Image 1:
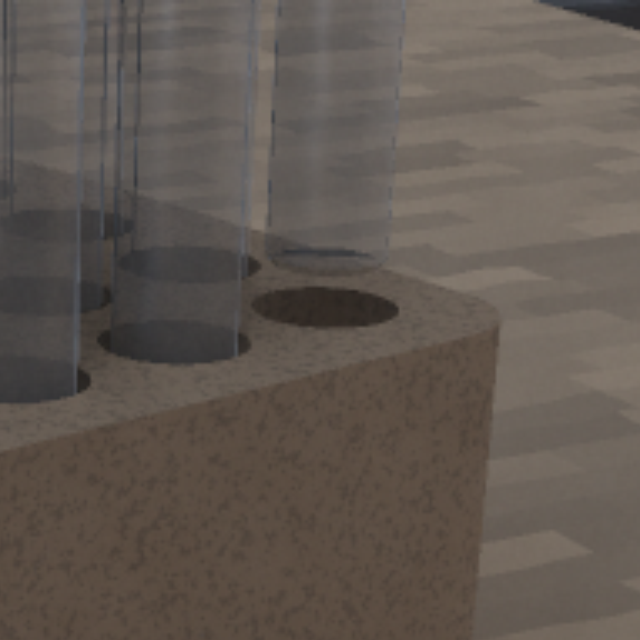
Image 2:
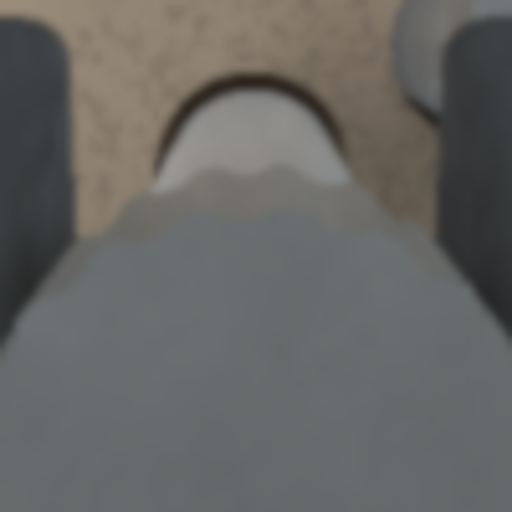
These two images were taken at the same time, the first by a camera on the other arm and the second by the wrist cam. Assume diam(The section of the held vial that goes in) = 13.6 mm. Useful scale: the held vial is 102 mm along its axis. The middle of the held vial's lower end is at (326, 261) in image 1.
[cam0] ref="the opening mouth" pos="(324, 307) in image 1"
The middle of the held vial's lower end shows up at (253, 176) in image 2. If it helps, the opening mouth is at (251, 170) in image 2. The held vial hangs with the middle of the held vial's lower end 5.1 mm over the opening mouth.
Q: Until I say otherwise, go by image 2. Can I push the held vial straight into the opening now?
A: Yes. It's lined up and straight, so guide it straight in.
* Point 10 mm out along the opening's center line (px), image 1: (330, 217)
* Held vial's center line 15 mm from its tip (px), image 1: (334, 124)
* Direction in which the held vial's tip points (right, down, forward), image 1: [-0.02, 0.88, 0.47]
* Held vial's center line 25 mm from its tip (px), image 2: (253, 211)
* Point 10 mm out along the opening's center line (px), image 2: (251, 181)
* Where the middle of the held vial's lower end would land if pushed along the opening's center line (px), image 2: (253, 170)
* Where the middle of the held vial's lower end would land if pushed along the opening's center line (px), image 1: (323, 307)
